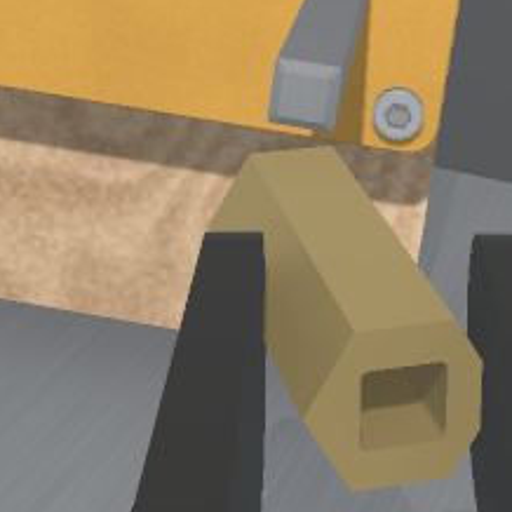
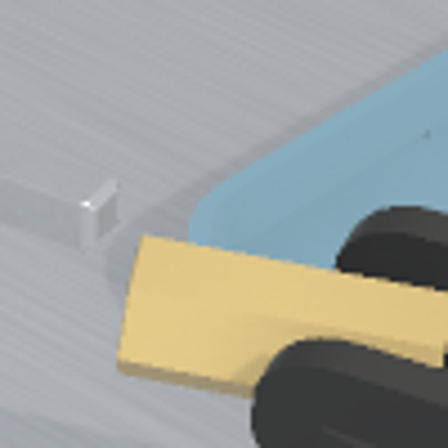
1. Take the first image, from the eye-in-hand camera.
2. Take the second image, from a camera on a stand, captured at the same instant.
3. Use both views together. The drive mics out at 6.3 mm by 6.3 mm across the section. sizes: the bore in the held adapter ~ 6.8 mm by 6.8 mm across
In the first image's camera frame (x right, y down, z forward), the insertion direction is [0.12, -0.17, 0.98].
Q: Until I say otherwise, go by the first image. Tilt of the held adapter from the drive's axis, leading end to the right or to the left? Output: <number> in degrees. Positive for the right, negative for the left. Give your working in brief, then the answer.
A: Leading end at (289, 215)
30 mm back along its center line: (390, 383)
If it were straight, that would be at (252, 336)
The difference has a component of 146.9 px to the right
At about 13.27 px/mm, that's 146.9 / 13.27 = 11.1 mm
Its back end leans asin(11.1 / 30) = 22° that way, so its leading end points to the left
=> -22

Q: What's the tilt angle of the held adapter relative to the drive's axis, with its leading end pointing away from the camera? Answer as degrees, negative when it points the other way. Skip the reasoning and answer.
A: -2

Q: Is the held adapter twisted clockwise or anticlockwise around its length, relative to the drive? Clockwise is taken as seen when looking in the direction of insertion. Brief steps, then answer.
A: Across its leading end, its midline runs from (212, 224) to (365, 207)
Matched to the drive, that would run from (213, 213) to (364, 218)
So it's rolled about 9° anticlockwise
=> anticlockwise

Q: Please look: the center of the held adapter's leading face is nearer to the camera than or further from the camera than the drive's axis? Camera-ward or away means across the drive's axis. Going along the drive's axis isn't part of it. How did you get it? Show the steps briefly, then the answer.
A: The first image: leading end at (289, 215), drive at (303, 97)
The second image: leading end at (128, 304), drive at (106, 217)
Let g be the gap along the axis, d the offset away from the first image's camera, and s the offset to the right in the first image
s ≈ 2.2 mm
In the first image it looks 10.7 mm out along the axis: 0.25 g + 0.97 d - 0.03 s = 10.7
In the second image it looks 5.4 mm out along the axis: 0.91 g + 0.21 d + 0.35 s = 5.4
Solving: g = 2.7 mm, d = 10.4 mm
=> further
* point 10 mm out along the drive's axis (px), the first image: (293, 124)
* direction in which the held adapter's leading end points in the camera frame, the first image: [-0.23, -0.30, 0.93]
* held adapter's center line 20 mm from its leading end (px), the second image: (315, 340)
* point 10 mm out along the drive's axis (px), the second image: (190, 248)
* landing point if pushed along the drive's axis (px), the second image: (107, 296)
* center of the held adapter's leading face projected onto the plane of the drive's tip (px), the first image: (292, 207)
